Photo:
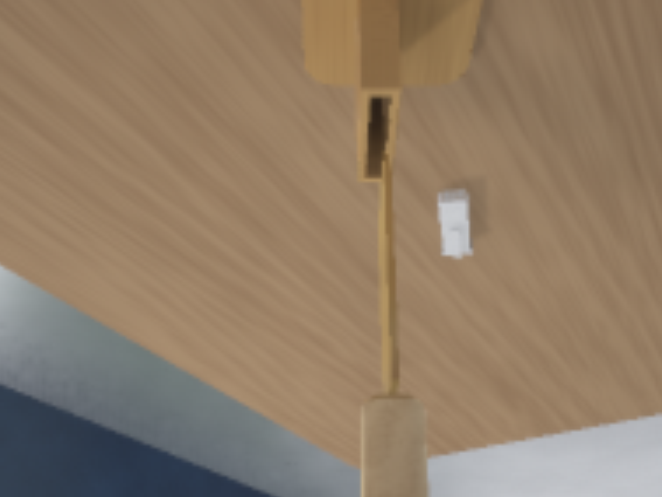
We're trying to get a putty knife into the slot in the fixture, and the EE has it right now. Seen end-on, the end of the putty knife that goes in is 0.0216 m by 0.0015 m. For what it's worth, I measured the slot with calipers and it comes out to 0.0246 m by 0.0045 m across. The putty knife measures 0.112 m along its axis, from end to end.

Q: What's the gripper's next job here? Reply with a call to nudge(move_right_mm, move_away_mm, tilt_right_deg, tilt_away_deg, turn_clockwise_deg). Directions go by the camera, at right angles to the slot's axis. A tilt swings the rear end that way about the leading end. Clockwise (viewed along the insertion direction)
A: nudge(-0.9, 0.4, 0, 0, 0)
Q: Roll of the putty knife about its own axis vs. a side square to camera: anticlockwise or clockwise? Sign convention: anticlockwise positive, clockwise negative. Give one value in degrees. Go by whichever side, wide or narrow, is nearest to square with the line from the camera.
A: -5
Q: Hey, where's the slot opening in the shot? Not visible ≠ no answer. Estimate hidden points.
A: (377, 140)
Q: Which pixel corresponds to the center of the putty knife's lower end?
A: (383, 173)
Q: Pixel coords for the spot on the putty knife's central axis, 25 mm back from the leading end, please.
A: (386, 273)
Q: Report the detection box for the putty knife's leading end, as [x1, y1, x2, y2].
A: [379, 151, 387, 194]
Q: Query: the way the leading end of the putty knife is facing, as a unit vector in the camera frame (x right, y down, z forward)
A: [-0.01, -0.94, 0.34]
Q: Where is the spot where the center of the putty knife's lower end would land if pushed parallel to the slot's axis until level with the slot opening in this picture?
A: (382, 138)
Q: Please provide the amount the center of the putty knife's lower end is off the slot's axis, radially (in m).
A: 0.0010
